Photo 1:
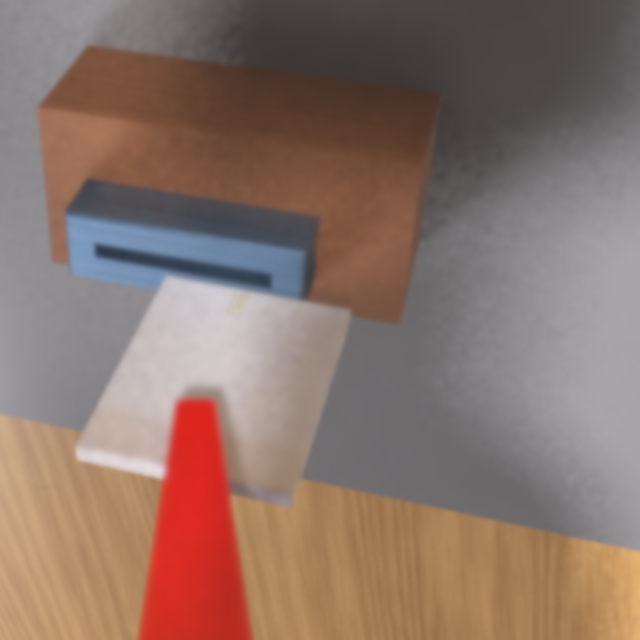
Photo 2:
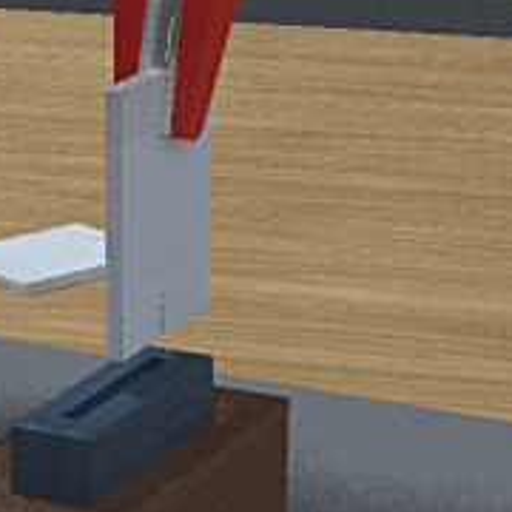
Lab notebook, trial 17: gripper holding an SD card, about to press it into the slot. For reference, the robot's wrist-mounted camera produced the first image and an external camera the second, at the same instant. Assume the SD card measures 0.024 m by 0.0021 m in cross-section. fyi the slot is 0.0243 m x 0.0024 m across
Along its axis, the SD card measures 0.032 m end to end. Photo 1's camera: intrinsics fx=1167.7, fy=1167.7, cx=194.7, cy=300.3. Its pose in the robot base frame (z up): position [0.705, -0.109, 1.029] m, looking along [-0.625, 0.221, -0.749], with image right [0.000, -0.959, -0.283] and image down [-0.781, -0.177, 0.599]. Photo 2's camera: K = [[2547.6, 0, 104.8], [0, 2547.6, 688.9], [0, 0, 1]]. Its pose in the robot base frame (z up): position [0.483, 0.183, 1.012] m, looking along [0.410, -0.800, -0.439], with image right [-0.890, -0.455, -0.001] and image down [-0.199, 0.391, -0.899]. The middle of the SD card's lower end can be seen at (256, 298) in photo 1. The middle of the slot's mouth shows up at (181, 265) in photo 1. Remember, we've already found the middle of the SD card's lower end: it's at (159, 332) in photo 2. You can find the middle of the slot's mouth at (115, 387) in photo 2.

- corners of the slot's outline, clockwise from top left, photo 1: (93, 242), (272, 274), (271, 289), (94, 257)
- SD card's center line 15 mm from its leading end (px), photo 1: (224, 374)
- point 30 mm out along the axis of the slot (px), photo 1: (103, 420)
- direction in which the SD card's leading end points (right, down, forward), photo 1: [0.29, -0.60, 0.75]
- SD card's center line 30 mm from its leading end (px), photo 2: (160, 84)
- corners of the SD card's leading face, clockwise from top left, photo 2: (106, 360), (193, 304), (209, 306), (122, 363)
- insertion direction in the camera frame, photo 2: [0.00, 0.90, 0.44]
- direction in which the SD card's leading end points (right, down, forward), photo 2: [0.01, 0.90, 0.45]
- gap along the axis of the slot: 3.5 mm
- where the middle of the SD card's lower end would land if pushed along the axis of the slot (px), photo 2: (159, 360)
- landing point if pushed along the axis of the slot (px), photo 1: (263, 282)
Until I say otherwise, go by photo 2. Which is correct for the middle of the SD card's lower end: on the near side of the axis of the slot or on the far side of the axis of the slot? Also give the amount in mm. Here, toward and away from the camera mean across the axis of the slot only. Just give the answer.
far side, 9.8 mm
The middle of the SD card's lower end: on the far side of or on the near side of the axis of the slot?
far side
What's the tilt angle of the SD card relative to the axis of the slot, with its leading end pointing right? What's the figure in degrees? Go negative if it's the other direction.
0
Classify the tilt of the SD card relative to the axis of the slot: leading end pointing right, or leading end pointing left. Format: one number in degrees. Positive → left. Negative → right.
0
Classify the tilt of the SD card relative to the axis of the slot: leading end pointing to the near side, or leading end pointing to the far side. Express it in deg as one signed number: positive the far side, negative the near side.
0
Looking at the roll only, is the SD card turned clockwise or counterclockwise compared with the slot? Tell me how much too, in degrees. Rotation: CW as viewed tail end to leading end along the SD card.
0°
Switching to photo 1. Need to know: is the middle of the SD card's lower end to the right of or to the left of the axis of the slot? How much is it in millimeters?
right, 10.6 mm
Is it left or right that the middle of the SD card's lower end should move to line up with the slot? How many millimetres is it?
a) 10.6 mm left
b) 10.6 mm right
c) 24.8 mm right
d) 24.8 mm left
a
